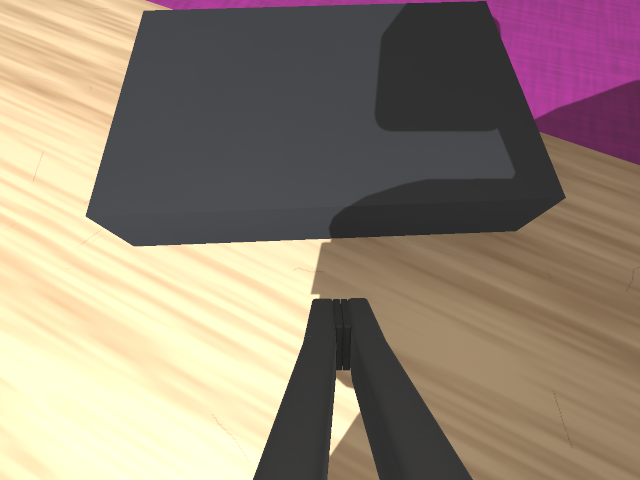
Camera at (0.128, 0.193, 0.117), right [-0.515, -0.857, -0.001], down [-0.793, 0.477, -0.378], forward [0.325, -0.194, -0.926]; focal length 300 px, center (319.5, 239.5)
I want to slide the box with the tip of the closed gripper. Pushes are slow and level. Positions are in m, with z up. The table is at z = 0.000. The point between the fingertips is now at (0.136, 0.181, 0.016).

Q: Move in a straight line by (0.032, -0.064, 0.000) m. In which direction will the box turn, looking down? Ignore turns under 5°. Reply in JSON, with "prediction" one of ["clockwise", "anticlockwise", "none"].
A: {"prediction": "anticlockwise"}
